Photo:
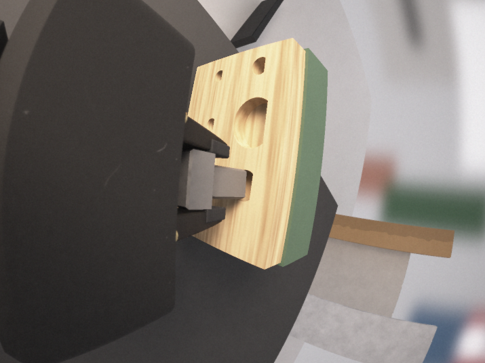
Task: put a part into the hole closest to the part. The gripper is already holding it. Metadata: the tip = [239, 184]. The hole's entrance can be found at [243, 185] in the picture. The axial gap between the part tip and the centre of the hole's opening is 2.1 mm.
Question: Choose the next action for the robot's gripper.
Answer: Tilt the part's tail end 2.2 degrees away from the camera, pivoting on its tip. Roll it 5.7 degrees clockwise, as seen from its tail end. Shift the part 1 mm down in the image and 2 mm towards the camera. Then slide it straight in.
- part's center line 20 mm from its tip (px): [215, 182]
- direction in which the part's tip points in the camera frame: [0.63, 0.15, 0.76]
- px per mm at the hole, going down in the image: 1.7
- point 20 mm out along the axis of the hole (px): [219, 183]
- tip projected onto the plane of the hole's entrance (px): [241, 184]
